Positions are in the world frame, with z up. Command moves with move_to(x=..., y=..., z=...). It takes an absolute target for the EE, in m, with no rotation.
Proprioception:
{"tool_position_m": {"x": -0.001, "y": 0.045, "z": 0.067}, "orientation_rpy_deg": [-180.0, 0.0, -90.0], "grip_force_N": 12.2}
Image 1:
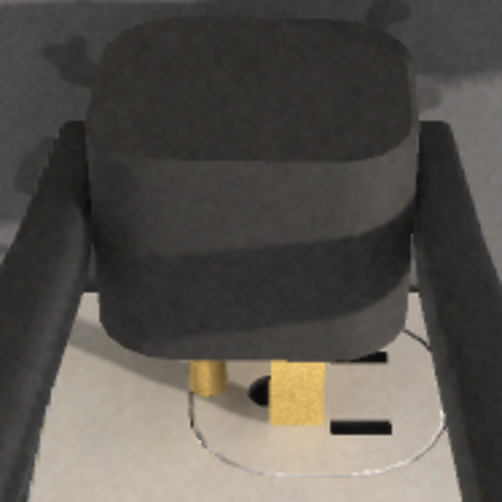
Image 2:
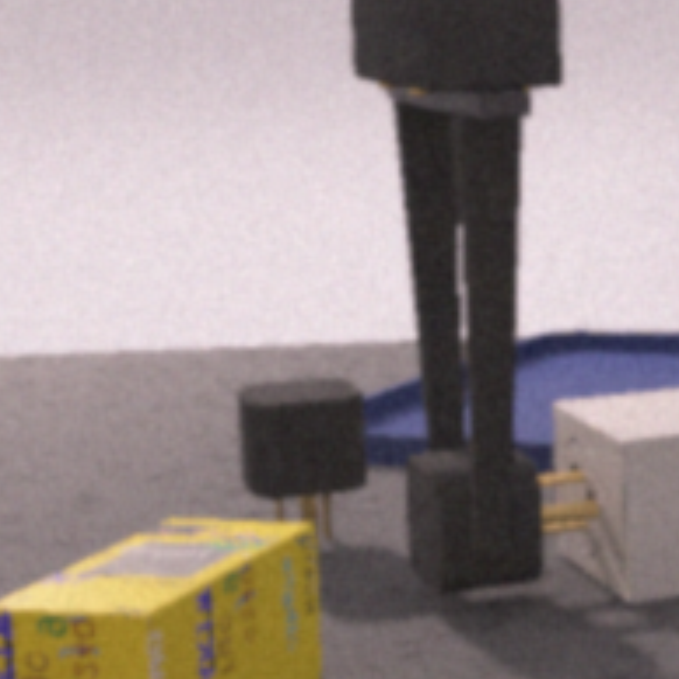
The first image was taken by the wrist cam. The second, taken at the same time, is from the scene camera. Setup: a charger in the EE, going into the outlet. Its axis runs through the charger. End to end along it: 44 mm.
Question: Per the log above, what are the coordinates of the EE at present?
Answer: {"x": -0.001, "y": 0.045, "z": 0.067}
